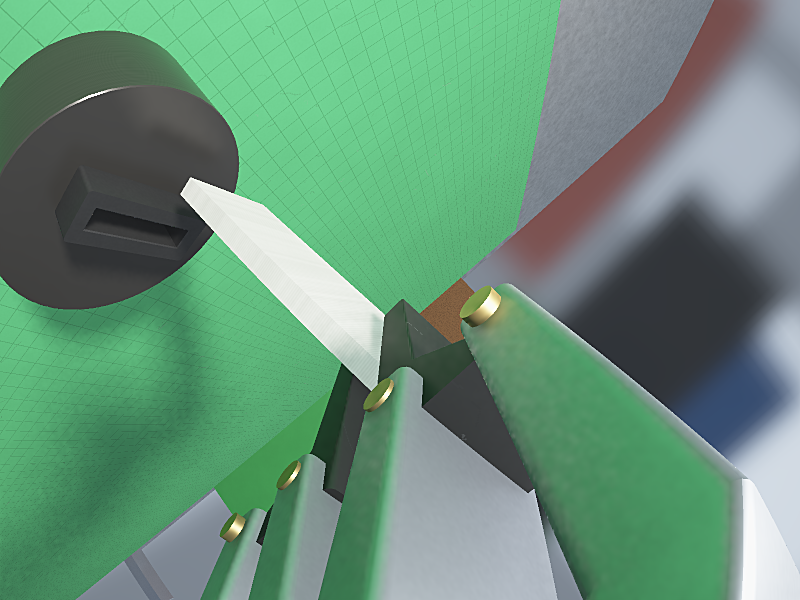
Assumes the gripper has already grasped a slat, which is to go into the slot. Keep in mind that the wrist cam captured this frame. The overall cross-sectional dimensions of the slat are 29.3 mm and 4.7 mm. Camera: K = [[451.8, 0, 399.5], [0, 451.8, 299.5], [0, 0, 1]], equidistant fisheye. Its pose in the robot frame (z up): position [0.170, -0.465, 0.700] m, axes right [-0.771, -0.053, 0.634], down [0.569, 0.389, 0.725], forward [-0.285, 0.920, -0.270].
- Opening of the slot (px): (140, 230)
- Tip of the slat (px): (224, 199)
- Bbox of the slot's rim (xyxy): [84, 209, 189, 248]
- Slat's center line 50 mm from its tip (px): (355, 325)
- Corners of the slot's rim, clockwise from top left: (96, 209), (189, 231), (177, 248), (84, 230)
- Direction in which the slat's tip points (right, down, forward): [-0.72, -0.63, 0.30]
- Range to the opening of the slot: 11.9 cm
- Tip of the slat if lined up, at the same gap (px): (144, 238)
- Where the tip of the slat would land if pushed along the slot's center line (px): (219, 192)
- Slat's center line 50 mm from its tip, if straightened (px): (336, 347)

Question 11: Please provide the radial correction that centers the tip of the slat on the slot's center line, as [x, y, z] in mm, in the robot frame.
[22.8, -5.1, 0.0]

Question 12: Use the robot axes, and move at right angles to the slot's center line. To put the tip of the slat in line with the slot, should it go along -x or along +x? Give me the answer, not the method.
+x

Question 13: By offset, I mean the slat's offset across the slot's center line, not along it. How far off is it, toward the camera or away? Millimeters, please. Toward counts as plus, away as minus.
-5.0 mm

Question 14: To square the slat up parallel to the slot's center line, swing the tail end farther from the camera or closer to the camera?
Farther

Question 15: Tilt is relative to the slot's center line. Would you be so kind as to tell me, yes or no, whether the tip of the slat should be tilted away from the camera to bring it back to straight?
No

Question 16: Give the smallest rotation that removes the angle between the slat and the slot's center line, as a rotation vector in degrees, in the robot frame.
[-4, 7, 0]

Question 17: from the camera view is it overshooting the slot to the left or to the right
to the right

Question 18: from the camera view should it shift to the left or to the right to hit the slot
to the left

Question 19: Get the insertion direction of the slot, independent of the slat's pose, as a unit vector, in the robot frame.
[0.00, 0.00, -1.00]

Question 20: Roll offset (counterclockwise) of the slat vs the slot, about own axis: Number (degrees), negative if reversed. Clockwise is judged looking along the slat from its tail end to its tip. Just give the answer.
0

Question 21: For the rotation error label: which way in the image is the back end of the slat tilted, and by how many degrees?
Right, 7°

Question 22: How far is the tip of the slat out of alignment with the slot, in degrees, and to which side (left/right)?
7 degrees, left
